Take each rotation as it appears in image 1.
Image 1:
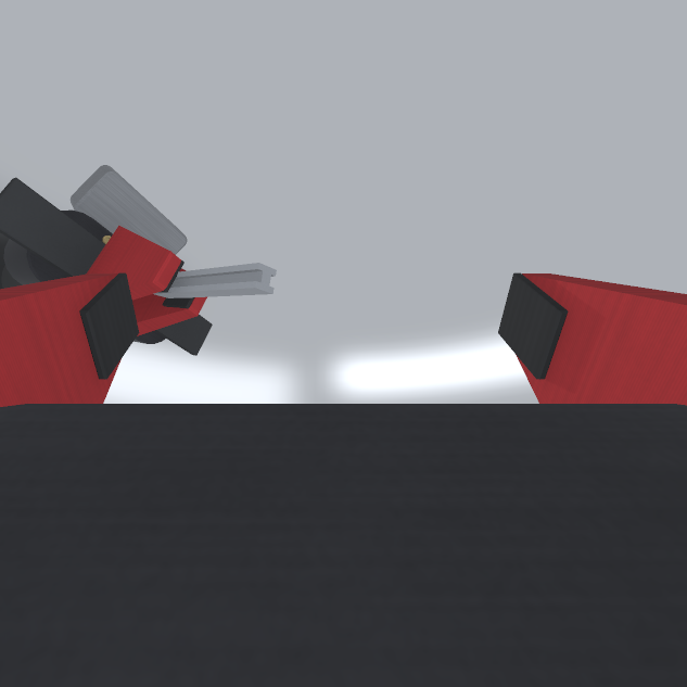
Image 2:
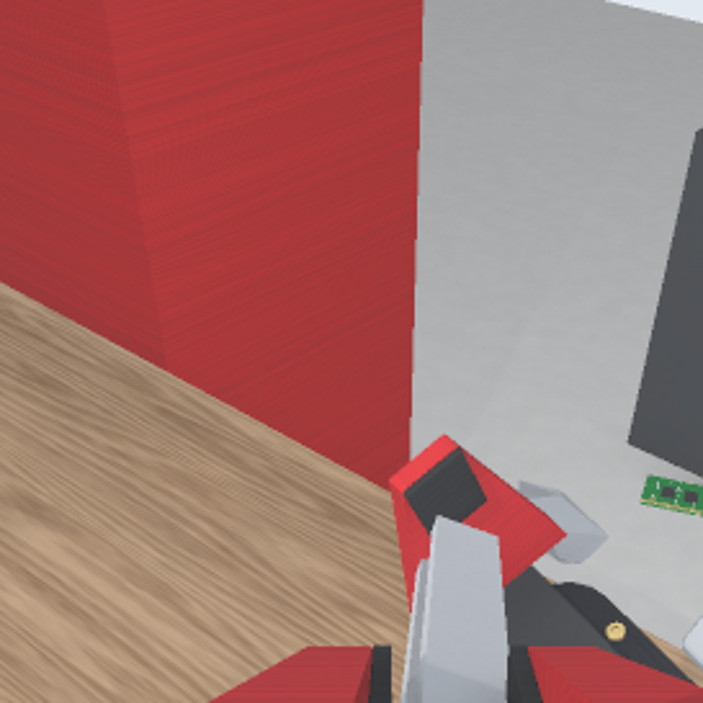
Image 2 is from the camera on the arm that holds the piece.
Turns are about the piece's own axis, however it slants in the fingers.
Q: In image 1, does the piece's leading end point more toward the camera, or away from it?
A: Toward
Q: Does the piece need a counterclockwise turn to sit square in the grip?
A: No
